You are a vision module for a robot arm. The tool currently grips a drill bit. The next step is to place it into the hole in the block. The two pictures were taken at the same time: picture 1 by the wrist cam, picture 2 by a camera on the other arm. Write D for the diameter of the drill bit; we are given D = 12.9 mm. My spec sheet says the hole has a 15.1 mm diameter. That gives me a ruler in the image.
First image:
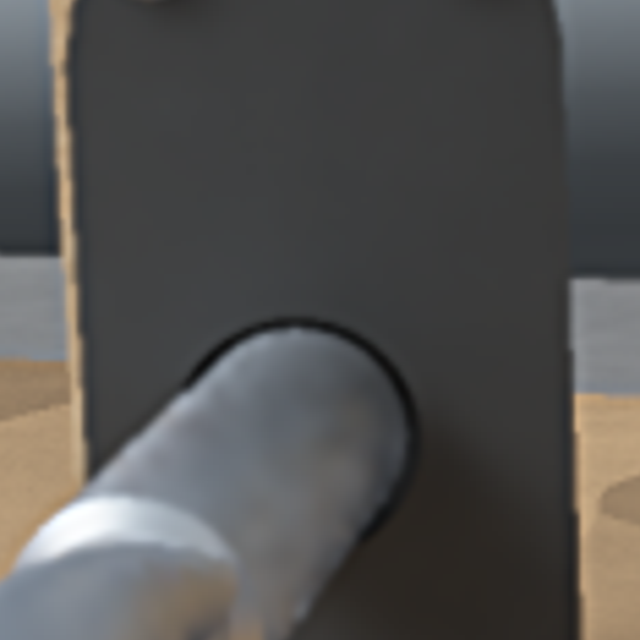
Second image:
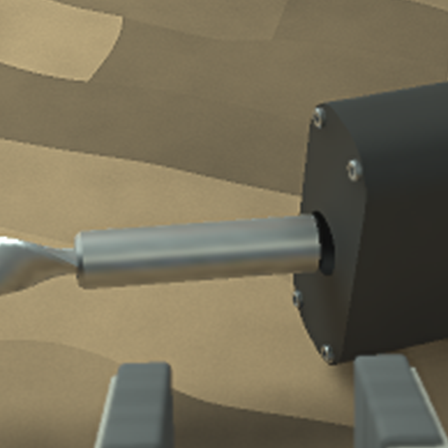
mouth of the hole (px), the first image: (295, 440)
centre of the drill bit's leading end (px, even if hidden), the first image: (302, 429)
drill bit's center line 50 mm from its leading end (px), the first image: (141, 614)
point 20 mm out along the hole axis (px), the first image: (303, 504)
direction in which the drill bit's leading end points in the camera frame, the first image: [0.35, -0.17, 0.92]
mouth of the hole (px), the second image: (321, 243)
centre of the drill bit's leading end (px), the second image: (318, 242)
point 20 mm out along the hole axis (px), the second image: (238, 260)
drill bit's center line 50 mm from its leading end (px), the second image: (94, 259)
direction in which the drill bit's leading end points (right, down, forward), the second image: [0.98, -0.08, 0.16]
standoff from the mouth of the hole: 1.1 mm
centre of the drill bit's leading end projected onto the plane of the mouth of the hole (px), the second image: (322, 241)
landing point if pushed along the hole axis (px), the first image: (302, 426)

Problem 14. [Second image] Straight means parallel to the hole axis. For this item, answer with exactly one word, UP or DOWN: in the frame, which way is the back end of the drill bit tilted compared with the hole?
UP

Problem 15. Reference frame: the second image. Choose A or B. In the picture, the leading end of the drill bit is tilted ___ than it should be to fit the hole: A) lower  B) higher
A

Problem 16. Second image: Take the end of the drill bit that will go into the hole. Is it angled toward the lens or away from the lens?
Toward the lens

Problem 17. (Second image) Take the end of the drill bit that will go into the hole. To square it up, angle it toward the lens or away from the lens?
Away from the lens

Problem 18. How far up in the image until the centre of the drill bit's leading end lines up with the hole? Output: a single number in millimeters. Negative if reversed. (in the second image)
-0.3

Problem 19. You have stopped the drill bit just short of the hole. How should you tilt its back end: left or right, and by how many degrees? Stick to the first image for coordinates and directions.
Right, 10°

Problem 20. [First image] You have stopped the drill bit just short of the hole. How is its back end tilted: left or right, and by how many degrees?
Left, 10°
